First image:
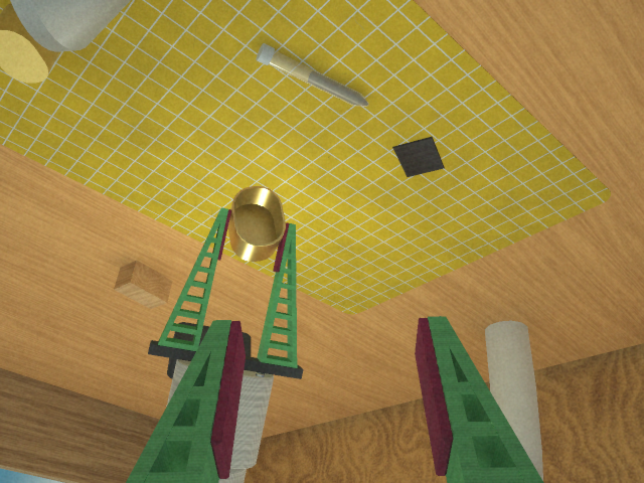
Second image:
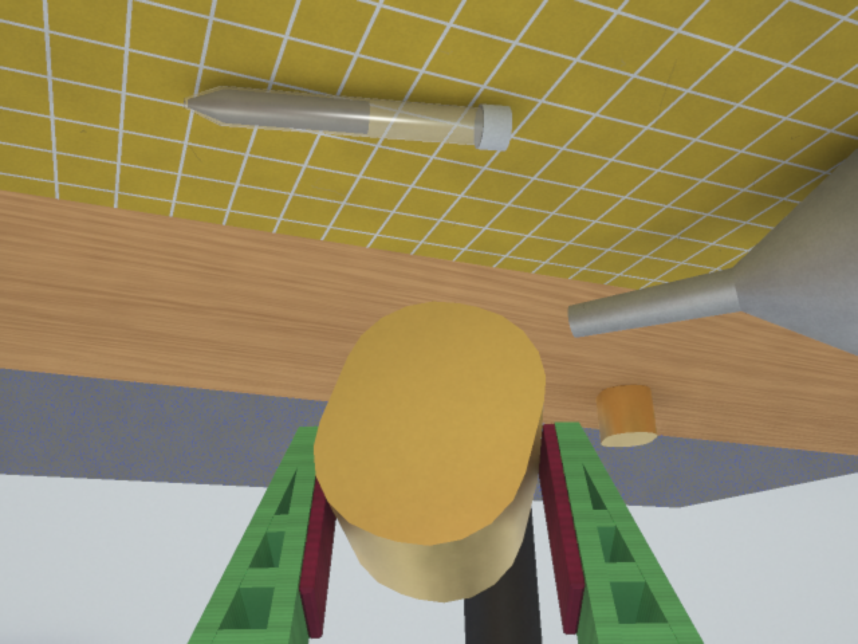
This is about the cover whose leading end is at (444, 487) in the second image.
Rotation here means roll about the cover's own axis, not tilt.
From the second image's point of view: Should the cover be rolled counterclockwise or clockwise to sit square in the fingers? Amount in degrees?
18° counterclockwise
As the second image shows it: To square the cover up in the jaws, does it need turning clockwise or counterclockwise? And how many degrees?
18° counterclockwise
